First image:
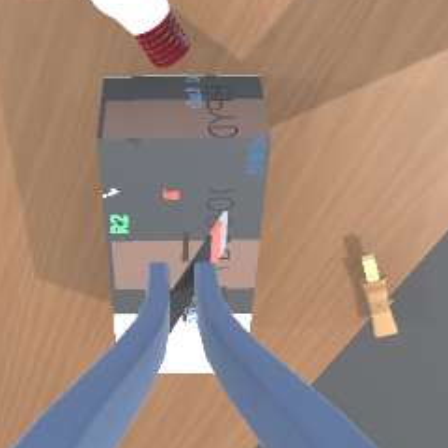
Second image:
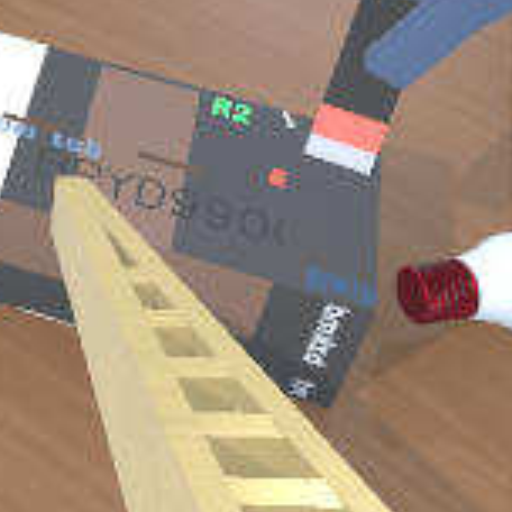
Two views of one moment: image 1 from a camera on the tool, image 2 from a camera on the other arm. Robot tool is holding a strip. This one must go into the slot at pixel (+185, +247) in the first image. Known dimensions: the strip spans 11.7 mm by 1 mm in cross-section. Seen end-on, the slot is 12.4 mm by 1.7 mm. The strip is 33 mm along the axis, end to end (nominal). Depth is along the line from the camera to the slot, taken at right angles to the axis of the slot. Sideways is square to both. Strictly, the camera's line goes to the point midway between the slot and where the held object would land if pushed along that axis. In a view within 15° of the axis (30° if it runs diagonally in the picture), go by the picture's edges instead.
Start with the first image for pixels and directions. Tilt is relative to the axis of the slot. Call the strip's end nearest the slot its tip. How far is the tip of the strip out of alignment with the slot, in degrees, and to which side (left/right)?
25.3 degrees, right
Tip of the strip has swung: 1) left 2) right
2
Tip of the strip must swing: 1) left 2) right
1
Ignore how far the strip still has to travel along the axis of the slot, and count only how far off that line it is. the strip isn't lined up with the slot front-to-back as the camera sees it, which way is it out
forward, toward the camera
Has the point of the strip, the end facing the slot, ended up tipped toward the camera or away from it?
Away from it
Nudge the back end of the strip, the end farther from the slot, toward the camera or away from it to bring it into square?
Away from it
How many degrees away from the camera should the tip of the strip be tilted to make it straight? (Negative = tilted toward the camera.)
-6.5°
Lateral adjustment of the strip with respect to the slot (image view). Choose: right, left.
Left
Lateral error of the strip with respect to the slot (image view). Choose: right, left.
Right
